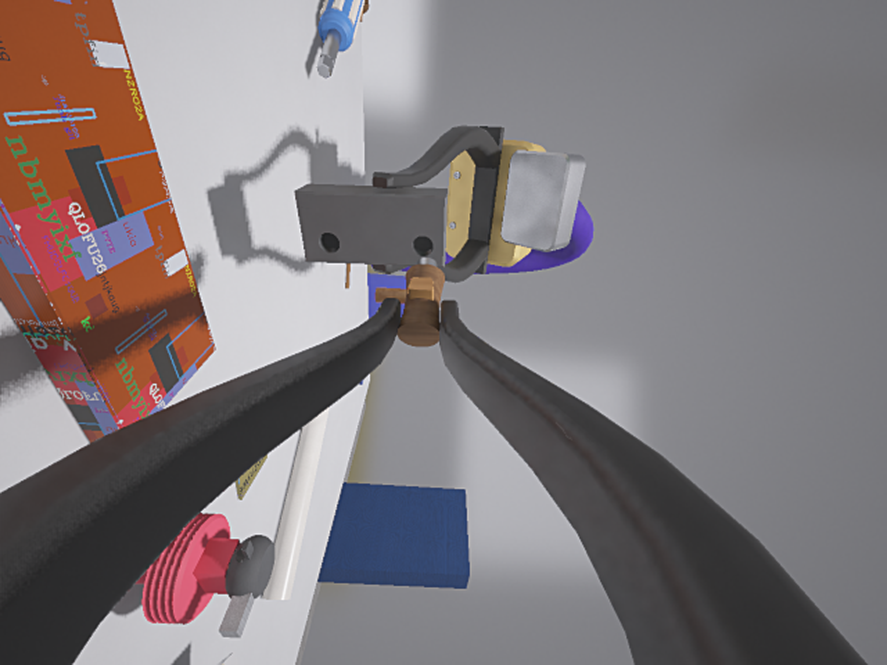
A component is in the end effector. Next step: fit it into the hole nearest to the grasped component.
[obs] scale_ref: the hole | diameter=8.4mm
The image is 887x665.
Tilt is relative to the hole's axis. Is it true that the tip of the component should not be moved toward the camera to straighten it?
Yes
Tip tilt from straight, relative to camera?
25° toward the camera.
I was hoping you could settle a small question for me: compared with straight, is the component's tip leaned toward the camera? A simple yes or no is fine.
Yes
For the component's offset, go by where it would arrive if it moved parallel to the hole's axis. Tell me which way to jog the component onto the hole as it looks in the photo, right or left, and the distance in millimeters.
Left, 3 millimeters
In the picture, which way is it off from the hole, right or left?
right
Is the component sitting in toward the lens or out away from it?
in
